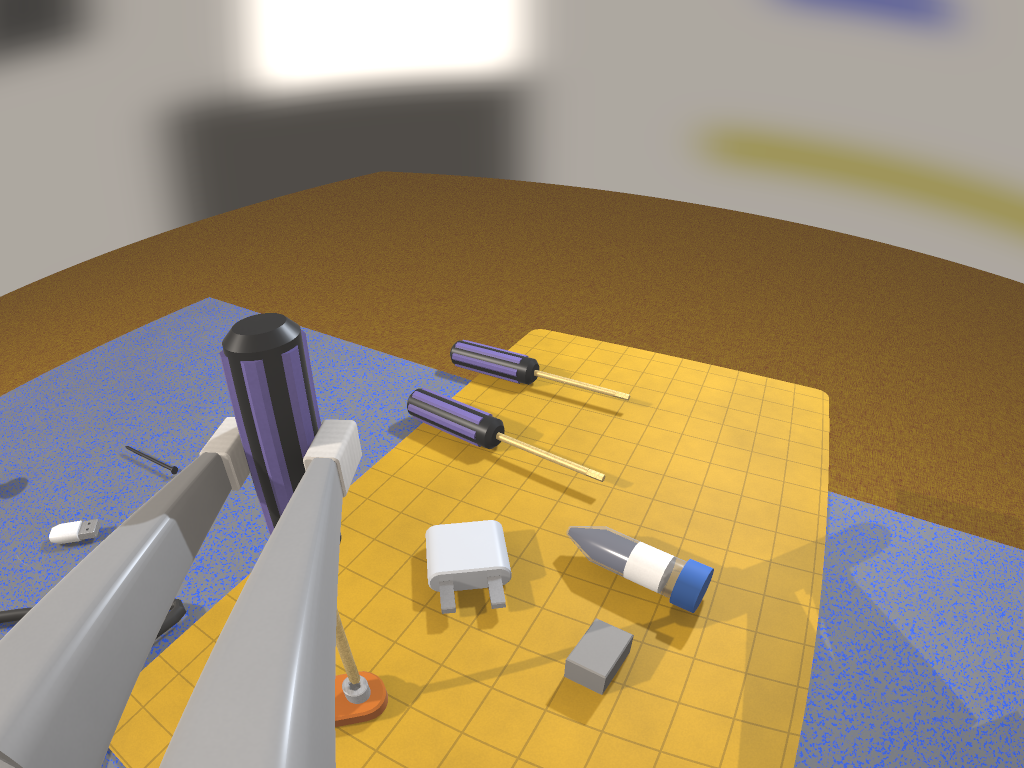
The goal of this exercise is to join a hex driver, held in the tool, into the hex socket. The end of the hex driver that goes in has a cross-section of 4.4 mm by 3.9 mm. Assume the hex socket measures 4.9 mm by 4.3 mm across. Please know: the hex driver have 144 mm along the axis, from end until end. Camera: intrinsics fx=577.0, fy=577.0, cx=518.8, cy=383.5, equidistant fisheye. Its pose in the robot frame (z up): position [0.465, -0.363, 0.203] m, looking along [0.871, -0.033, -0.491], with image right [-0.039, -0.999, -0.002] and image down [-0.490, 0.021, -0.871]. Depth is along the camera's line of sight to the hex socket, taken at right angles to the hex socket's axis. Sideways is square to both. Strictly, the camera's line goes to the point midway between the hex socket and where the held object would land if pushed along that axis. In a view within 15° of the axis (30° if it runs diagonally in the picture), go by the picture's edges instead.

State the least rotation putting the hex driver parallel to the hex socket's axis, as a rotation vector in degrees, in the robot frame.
[-1, -1, 0]
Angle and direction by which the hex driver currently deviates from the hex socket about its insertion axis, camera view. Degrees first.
20° clockwise
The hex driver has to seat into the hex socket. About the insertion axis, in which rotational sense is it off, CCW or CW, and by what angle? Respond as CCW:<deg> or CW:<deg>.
CW:20
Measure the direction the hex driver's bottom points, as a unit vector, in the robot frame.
[-0.02, 0.01, -1.00]
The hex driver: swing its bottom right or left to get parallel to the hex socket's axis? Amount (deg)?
Right, 1°
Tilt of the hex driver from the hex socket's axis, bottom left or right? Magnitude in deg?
Left, 1°
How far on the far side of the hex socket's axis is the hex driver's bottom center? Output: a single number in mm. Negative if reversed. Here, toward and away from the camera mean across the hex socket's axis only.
0.1
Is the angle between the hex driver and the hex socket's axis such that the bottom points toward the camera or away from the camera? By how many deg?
Toward, 1°
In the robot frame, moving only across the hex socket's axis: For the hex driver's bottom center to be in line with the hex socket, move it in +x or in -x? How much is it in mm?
-x, 0.5 mm
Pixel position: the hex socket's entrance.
(354, 685)
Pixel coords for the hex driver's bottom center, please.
(355, 680)
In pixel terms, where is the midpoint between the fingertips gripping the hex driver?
(292, 436)
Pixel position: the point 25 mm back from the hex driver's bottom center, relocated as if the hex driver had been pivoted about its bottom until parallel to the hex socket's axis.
(340, 643)
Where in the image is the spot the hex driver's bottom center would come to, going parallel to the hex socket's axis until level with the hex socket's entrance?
(356, 683)
